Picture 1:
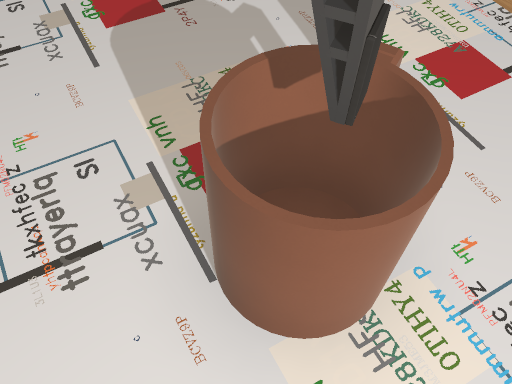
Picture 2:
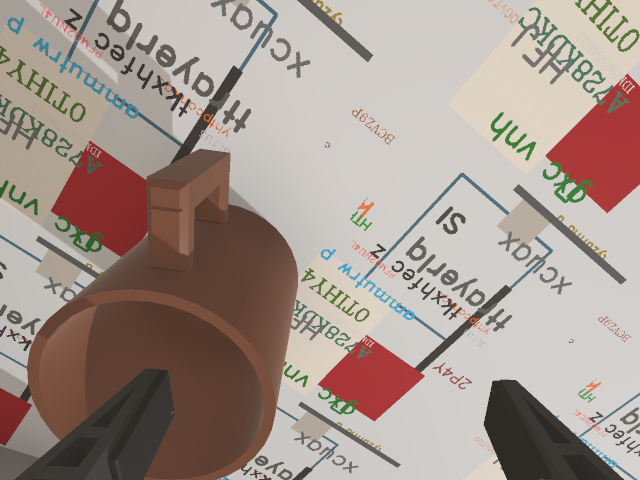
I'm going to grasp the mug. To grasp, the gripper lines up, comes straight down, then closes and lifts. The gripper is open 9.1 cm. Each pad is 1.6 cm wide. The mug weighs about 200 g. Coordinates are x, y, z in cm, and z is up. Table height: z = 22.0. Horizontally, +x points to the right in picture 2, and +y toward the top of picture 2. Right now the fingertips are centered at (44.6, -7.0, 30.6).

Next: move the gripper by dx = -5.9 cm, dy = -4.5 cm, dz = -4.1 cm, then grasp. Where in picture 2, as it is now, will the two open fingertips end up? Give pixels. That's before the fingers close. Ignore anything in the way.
(86, 403) and (297, 410)

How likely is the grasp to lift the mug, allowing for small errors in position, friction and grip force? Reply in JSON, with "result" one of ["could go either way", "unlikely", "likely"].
{"result": "unlikely"}

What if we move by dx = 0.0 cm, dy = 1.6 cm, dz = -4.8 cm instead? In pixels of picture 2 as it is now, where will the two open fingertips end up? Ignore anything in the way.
(212, 270) and (449, 275)

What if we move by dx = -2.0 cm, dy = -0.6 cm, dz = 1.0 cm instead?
(90, 433) and (422, 445)

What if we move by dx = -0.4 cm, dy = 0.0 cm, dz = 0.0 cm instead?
(157, 391) and (472, 401)

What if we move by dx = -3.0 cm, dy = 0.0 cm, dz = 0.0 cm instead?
(72, 389) and (383, 399)

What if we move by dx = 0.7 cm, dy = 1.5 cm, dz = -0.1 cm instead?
(191, 349) and (521, 358)

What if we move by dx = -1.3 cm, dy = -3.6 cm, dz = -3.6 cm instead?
(184, 398) and (409, 405)
